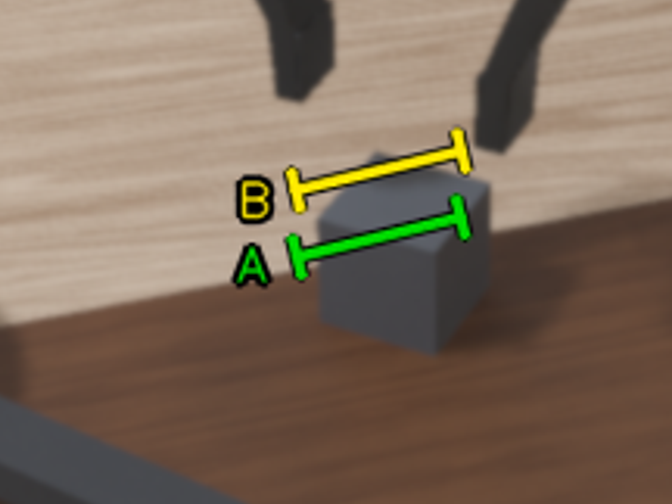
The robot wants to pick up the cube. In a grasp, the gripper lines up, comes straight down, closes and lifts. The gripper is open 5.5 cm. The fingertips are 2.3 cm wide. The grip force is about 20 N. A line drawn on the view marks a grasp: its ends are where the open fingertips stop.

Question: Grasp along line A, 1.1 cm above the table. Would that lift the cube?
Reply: No.
